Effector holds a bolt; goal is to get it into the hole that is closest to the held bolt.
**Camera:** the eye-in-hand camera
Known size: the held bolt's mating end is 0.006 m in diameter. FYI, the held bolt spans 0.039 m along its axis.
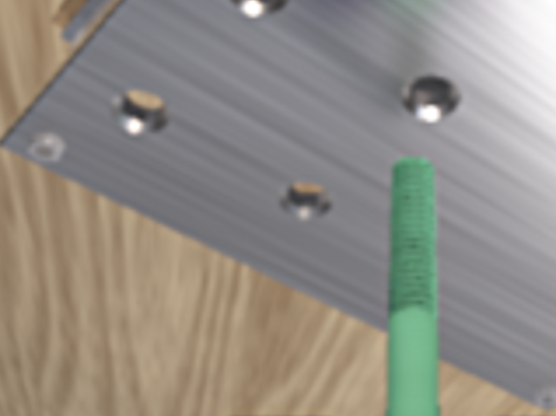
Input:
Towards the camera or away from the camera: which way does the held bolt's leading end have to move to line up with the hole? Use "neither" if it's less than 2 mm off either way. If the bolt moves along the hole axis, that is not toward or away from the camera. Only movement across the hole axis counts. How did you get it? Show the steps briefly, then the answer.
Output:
Leading end at (412, 168), hole at (430, 97)
Gap along the axis ≈ 6.9 mm
Pushed straight in, it lands at (412, 129)
Its miss has a component of 32.1 px away from the camera
Scale that way ≈ 5.02 px/mm
Offset = 32.1 / 5.02 = 6.4 mm
Answer: Towards
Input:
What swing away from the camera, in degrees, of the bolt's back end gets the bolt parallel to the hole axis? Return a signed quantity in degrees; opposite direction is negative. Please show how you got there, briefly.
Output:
Leading end at (412, 168)
20 mm back along its center line: (412, 318)
If it were straight, that would be at (412, 309)
The difference has a component of 10.1 px away from the camera
At about 5.02 px/mm, that's 10.1 / 5.02 = 2.0 mm
Its back end leans asin(2.0 / 20) = 6° that way, so its leading end points towards the camera
Answer: -6
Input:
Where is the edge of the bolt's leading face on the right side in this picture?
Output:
(433, 168)
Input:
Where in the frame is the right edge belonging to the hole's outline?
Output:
(453, 97)
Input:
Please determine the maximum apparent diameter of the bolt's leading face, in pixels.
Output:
42 px
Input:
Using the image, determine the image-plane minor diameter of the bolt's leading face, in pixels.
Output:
25 px
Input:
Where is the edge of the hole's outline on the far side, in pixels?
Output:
(430, 113)
